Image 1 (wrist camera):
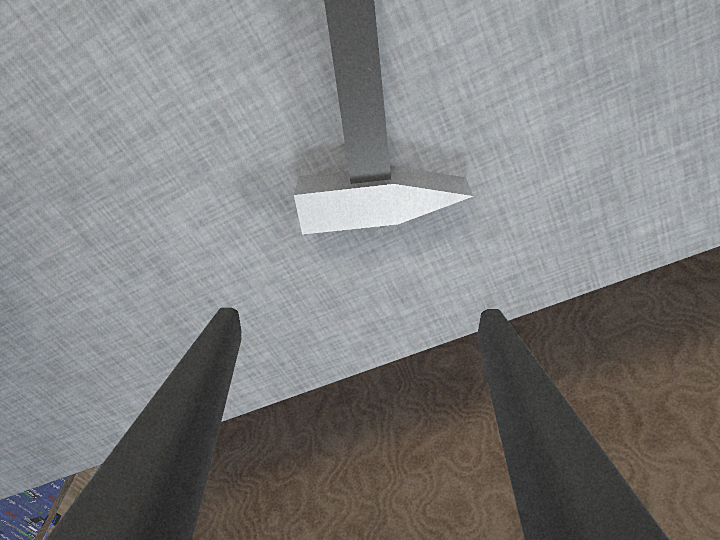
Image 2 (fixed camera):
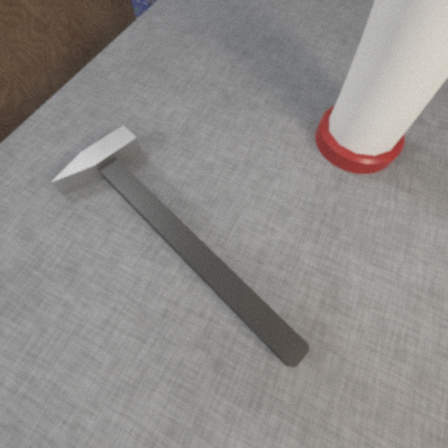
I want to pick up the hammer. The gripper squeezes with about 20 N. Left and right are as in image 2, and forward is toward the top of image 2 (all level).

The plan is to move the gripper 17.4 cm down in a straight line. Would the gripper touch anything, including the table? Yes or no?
Yes
